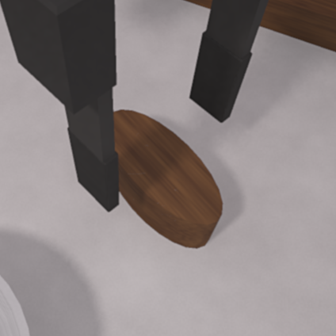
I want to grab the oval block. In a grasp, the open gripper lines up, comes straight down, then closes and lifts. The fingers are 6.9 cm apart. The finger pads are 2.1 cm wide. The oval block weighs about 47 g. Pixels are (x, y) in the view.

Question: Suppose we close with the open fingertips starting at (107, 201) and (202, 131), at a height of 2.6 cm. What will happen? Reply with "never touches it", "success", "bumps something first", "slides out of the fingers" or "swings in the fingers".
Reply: success
